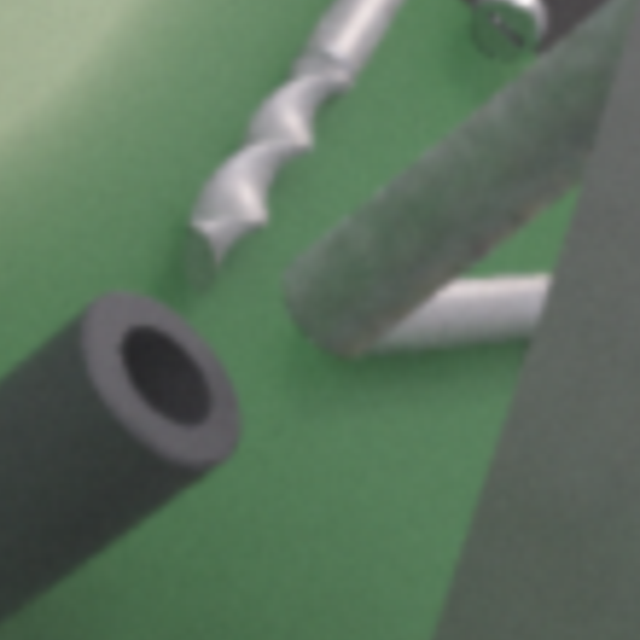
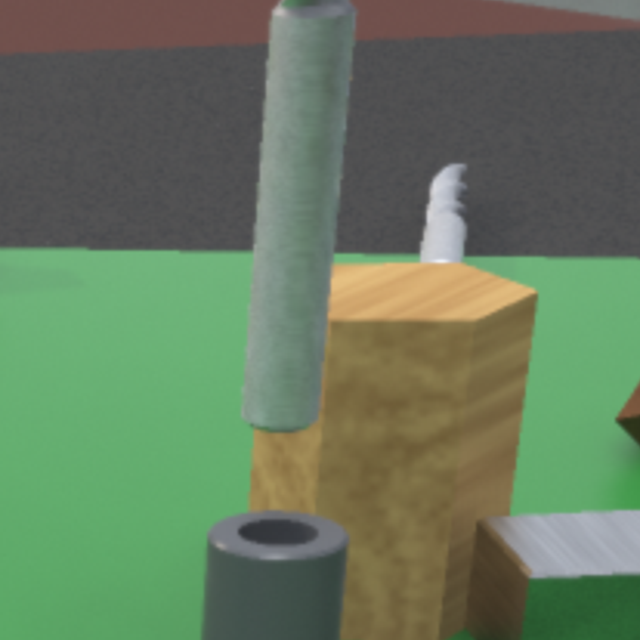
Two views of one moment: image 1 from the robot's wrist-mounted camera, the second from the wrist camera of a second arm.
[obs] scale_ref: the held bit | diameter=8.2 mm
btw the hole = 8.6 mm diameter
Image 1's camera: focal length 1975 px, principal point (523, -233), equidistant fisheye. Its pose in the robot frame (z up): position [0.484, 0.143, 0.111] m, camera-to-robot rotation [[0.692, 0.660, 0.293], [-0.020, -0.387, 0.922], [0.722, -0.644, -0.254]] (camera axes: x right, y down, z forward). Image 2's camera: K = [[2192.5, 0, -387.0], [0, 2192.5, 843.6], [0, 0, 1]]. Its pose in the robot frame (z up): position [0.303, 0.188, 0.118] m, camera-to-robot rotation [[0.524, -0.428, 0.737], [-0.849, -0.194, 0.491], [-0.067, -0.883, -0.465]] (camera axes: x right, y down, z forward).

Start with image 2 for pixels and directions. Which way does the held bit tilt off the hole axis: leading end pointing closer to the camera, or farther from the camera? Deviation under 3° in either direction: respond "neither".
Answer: neither
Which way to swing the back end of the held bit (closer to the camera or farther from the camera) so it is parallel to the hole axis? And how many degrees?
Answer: 0.6° farther
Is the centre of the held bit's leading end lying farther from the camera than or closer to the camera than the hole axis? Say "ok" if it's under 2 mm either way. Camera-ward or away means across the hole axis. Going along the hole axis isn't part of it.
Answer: farther
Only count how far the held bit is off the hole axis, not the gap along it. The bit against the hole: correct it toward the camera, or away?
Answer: toward the camera
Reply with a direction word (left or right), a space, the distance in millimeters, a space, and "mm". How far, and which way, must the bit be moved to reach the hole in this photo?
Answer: right 0.8 mm
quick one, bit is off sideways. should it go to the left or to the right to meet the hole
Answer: to the right
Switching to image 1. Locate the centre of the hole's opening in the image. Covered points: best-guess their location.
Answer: (166, 375)
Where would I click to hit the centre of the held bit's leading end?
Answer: (316, 315)
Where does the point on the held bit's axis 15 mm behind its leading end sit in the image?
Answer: (465, 197)
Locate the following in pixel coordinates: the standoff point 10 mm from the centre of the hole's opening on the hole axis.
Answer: (259, 302)
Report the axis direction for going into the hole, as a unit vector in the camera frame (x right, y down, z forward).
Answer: [-0.72, 0.64, 0.25]
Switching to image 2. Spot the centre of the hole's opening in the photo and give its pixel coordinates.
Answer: (278, 532)
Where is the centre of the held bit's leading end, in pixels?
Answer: (279, 423)
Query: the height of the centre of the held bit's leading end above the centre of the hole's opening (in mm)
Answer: 10.8
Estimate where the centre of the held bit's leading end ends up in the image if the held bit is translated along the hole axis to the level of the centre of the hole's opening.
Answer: (272, 517)
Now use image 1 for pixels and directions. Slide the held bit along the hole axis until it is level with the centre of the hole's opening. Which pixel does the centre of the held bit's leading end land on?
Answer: (216, 392)
